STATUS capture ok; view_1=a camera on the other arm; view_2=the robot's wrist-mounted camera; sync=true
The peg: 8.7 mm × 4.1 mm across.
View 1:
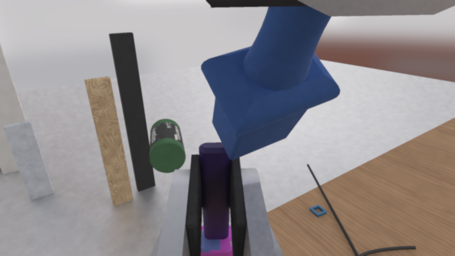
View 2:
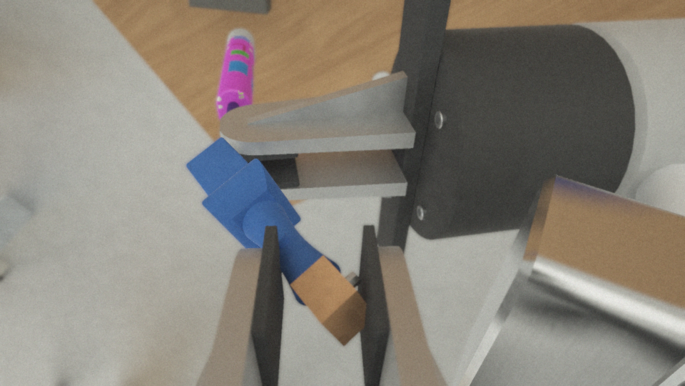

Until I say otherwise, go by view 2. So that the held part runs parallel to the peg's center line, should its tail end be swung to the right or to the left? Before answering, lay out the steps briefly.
Leading end at (220, 170)
50 mm back along its center line: (328, 295)
If it were straight, that would be at (196, 351)
The difference has a component of 124.3 px to the right
At about 5.86 px/mm, that's 124.3 / 5.86 = 21.2 mm
Its tail end leans asin(21.2 / 50) = 25° that way, so its leading end points to the left
=> left

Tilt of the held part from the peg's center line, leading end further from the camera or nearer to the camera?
further

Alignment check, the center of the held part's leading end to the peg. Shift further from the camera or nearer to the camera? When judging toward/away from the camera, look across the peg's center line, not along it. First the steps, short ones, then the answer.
View 2: leading end at (220, 170), peg at (226, 184)
View 1: leading end at (249, 129), peg at (215, 144)
Let g be the gap along the axis, d the offset away from view 2's camera, and s the offset to the right in view 2
s ≈ -1.8 mm
In view 2 it looks -3.3 mm out along the axis: 0.63 g + 0.78 d + 0.01 s = -3.3
In view 1 it looks 8.5 mm across the axis (right is positive): -0.97 d - 0.24 s = 8.5
Solving: g = 5.1 mm, d = -8.3 mm
=> further

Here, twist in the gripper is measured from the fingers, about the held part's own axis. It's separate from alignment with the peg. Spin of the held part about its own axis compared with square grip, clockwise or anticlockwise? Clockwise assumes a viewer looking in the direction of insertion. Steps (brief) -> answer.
Across its leading end, its midline runs from (202, 184) to (238, 156)
Square in the fingers, that would run from (199, 177) to (241, 164)
So it's rolled about 26° anticlockwise
=> anticlockwise

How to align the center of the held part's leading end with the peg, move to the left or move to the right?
right

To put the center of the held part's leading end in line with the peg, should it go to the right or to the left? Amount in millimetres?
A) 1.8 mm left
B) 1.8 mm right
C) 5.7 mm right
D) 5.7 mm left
B

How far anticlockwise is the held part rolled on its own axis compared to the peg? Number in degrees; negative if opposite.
24

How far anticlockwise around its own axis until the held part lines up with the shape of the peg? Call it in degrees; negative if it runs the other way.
-24
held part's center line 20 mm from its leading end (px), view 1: (269, 82)
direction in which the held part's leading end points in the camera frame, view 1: [-0.10, 0.44, 0.89]
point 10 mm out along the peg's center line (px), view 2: (223, 207)
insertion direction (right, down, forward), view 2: [-0.13, -0.63, 0.76]
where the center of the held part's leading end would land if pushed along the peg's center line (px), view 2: (222, 159)
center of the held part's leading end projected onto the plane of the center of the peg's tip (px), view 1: (248, 145)
